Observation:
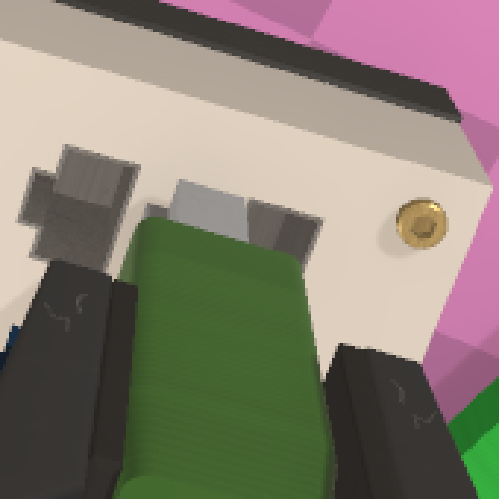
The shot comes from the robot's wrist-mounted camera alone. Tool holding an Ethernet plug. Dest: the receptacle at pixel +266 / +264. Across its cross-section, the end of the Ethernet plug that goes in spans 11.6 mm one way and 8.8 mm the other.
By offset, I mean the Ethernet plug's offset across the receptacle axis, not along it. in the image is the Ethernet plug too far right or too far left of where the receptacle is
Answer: too far left
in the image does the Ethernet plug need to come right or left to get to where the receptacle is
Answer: right
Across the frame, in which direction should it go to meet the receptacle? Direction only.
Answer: right
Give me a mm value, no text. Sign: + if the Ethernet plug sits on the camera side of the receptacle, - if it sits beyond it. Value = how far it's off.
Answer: 4
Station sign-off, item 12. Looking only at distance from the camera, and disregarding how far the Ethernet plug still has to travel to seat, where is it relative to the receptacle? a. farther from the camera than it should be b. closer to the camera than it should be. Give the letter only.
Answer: b
